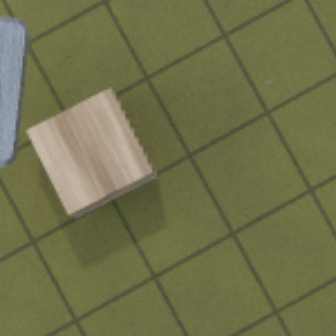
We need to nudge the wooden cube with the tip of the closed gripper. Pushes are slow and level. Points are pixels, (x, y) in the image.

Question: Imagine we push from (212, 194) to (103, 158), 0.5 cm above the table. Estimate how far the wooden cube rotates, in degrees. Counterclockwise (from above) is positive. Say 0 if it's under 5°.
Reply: 0
